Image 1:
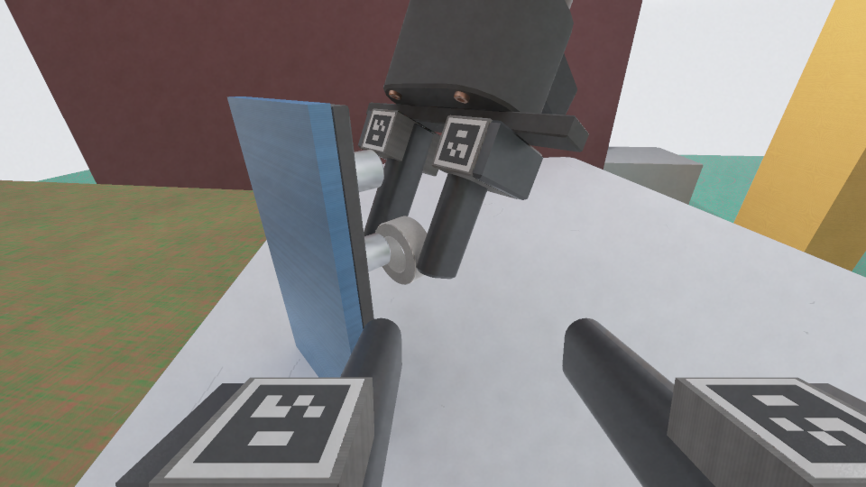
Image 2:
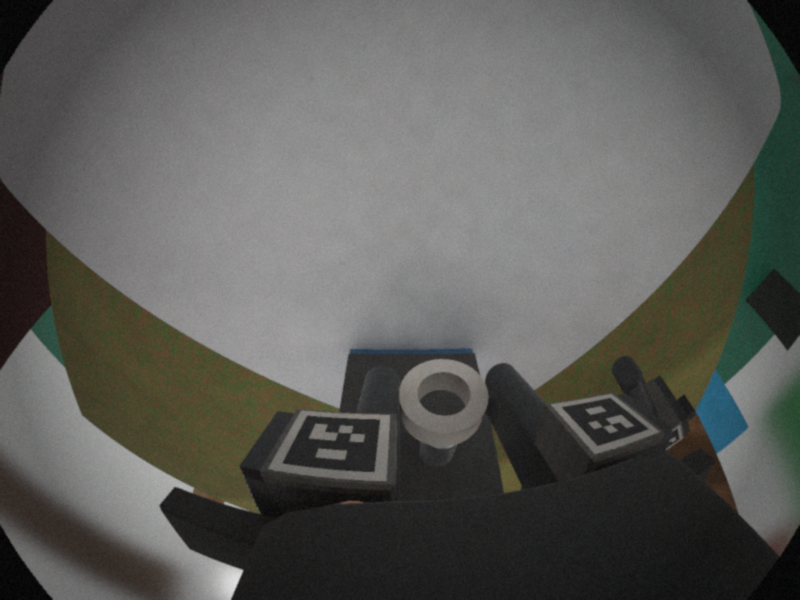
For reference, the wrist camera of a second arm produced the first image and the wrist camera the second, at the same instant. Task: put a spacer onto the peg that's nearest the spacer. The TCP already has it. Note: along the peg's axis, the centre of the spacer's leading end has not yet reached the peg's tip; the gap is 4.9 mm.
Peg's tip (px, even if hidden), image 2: [442, 430]
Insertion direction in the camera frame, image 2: [0.00, 0.79, 0.61]
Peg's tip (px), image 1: [382, 248]
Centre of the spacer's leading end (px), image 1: [393, 254]
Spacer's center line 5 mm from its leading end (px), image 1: [403, 250]
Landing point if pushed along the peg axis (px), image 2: [439, 417]
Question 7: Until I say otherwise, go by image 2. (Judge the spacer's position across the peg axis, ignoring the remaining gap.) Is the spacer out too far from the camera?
Yes
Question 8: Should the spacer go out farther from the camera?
No
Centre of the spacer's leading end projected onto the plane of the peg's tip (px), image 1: [382, 259]
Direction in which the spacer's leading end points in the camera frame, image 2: [0.04, 0.79, 0.61]
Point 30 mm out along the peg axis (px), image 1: [441, 225]
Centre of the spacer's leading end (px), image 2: [441, 409]
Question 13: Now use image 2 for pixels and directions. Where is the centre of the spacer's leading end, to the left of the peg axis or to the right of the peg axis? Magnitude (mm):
2 mm left
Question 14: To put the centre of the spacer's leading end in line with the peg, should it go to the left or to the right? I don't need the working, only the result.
Right
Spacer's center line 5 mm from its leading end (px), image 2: [442, 401]
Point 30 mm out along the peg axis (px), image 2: [457, 372]
